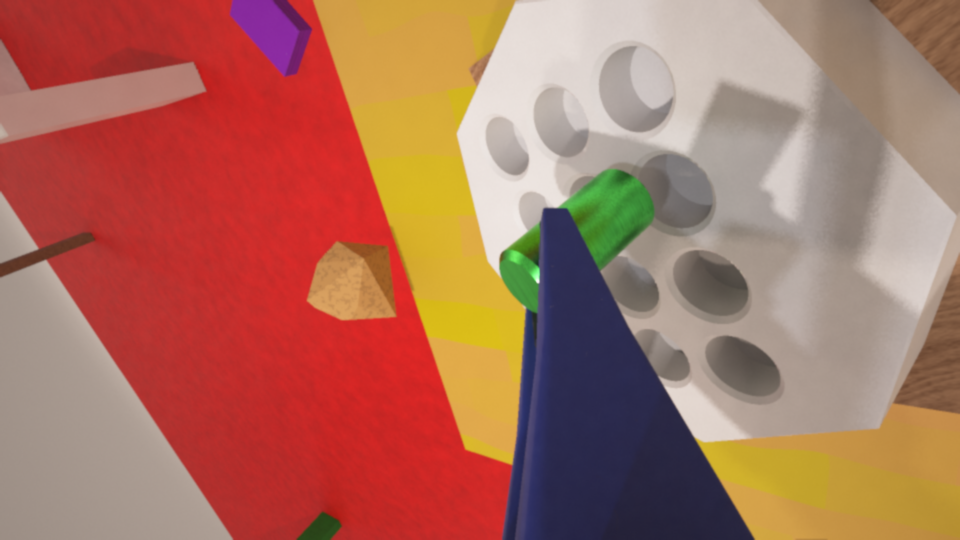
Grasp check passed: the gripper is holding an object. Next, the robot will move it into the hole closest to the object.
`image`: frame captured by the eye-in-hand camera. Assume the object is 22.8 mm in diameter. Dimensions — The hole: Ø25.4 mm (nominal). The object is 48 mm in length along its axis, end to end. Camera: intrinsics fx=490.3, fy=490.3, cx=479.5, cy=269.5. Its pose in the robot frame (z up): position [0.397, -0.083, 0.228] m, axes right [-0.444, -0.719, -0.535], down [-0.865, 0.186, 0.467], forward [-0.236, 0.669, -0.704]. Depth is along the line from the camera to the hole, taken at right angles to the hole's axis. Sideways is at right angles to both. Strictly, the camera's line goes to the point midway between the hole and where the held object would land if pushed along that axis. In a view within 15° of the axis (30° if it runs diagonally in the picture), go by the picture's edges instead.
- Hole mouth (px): (669, 194)
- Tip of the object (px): (626, 197)
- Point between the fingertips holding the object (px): (544, 253)
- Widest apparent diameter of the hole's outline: 82 px
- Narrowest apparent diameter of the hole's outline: 66 px
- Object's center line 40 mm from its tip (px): (541, 271)
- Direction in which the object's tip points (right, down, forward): [0.72, -0.58, 0.37]
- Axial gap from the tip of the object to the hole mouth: 8.5 mm
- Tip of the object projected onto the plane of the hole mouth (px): (642, 186)
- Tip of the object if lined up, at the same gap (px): (654, 207)
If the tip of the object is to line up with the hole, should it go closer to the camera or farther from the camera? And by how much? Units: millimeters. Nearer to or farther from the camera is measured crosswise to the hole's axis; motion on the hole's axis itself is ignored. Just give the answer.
Closer, 6.3 mm
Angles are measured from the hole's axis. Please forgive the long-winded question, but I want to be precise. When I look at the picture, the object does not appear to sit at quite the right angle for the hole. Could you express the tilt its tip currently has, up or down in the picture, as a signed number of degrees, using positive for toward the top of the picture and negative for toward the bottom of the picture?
+3°
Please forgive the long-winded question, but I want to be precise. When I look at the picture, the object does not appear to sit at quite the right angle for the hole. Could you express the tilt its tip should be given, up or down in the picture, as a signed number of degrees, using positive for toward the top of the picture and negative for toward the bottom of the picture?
-3°
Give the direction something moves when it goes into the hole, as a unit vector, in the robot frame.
[0.00, -0.30, -0.95]
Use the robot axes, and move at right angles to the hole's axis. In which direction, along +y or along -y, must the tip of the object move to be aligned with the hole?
-y
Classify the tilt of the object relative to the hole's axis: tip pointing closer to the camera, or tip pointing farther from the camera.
Closer
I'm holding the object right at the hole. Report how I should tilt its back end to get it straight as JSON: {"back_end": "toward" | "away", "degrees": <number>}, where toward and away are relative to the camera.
{"back_end": "toward", "degrees": 6}
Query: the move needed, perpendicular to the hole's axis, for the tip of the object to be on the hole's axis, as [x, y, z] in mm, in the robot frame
[-4.8, -8.2, 2.6]
